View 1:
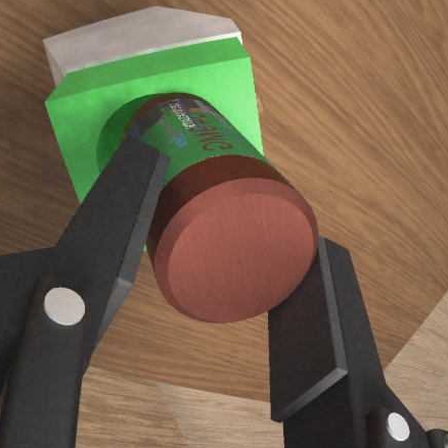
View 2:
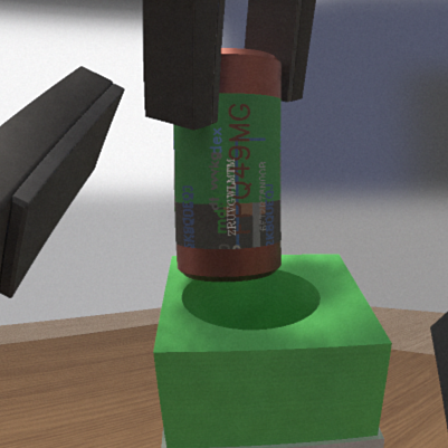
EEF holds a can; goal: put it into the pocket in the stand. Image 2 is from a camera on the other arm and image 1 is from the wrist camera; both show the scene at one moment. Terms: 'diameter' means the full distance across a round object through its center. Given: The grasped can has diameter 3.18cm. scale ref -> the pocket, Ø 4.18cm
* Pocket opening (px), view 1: [162, 156]
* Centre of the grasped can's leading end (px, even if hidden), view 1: [173, 142]
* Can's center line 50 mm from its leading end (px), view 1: [221, 225]
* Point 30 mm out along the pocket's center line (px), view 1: [160, 207]
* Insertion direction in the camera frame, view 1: [-0.15, -0.58, 0.80]
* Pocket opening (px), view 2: [251, 294]
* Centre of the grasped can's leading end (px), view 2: [229, 271]
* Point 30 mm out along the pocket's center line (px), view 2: [252, 197]
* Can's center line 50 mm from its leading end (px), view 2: [227, 104]
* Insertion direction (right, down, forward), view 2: [-0.07, 0.94, 0.34]
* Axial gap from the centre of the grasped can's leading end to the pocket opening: 5.5 mm
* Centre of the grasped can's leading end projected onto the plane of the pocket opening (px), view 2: [229, 287]
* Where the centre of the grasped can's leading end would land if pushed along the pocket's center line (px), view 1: [173, 135]
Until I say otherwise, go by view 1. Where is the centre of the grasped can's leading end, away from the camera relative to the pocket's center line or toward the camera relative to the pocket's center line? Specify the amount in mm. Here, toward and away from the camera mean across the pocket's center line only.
Toward, 7.3 mm
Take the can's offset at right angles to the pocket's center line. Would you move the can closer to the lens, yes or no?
No
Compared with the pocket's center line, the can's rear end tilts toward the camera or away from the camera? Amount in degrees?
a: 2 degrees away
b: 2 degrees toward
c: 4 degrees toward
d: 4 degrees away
c
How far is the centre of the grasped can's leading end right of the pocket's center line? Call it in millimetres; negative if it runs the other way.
3.4
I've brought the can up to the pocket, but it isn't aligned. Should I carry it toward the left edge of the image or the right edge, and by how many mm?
The left edge, 3.4 mm
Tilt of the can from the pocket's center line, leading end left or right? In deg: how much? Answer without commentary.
Left, 11 degrees
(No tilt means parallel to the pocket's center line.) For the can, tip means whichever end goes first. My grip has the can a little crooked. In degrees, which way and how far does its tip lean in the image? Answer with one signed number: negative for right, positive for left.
11°
